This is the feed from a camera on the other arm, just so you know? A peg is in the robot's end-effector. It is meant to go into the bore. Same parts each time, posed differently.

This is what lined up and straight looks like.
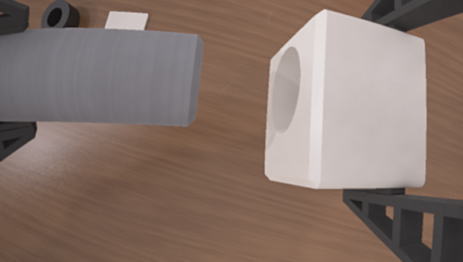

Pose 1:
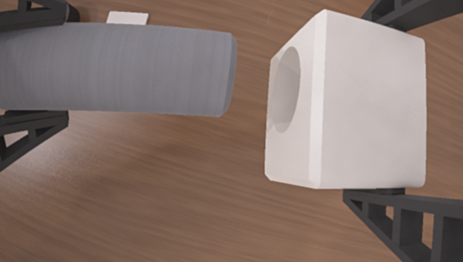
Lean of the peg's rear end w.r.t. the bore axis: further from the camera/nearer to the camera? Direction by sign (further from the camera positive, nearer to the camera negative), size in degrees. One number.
0
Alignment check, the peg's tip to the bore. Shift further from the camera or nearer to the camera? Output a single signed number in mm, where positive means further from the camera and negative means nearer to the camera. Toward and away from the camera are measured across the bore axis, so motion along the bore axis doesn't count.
-6.5
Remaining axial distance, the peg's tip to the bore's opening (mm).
15.6 mm

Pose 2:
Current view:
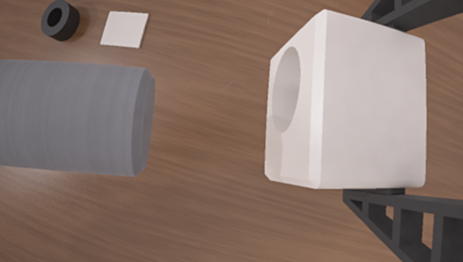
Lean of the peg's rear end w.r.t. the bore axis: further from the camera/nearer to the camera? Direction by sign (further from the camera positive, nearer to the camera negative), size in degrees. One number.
0
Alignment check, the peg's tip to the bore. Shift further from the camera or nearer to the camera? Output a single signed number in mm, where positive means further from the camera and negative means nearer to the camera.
12.2
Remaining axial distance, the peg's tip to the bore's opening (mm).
36.7 mm

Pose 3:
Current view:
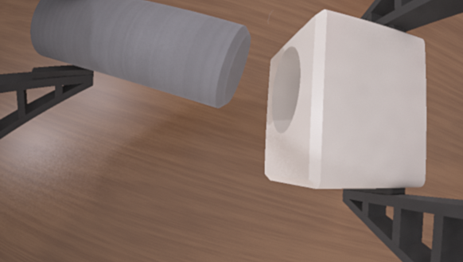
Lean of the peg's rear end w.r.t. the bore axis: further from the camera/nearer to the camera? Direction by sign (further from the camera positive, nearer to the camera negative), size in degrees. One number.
19
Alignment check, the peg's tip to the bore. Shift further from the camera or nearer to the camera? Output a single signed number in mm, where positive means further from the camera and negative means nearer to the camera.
-3.4
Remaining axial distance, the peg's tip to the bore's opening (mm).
13.9 mm

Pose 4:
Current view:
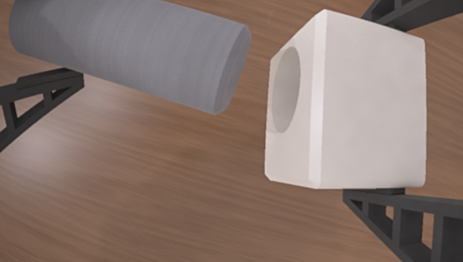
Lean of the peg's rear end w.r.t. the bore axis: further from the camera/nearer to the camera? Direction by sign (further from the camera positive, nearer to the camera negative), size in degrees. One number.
15
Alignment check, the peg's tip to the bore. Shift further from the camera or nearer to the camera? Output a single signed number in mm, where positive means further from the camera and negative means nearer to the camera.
4.6
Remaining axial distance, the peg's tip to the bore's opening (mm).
15.1 mm

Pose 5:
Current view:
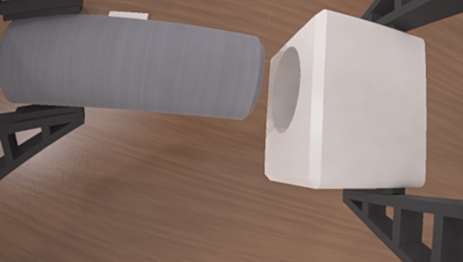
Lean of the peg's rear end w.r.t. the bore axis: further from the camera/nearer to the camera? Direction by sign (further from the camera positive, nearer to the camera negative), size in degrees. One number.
-3
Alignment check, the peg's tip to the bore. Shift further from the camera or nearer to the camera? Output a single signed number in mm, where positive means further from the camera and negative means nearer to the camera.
-4.6
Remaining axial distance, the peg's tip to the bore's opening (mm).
8.7 mm

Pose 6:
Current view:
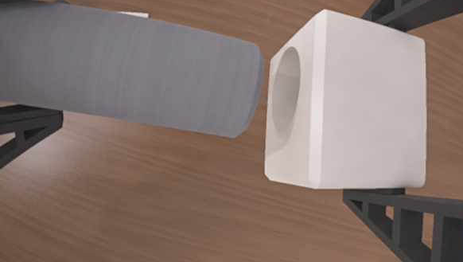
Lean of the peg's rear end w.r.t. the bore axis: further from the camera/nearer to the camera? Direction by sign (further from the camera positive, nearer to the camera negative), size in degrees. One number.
-3
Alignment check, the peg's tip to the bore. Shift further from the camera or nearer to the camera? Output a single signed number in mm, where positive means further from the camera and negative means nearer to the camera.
6.6
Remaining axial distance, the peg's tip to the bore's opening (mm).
11.6 mm

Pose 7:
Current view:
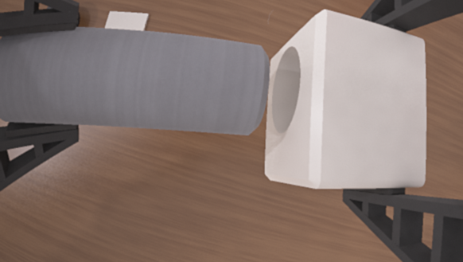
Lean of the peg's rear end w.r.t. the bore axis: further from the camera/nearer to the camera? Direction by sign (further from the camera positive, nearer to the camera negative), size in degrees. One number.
-1
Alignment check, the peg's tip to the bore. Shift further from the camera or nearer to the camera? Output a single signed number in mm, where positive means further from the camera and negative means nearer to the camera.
2.3
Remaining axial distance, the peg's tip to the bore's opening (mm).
8.2 mm
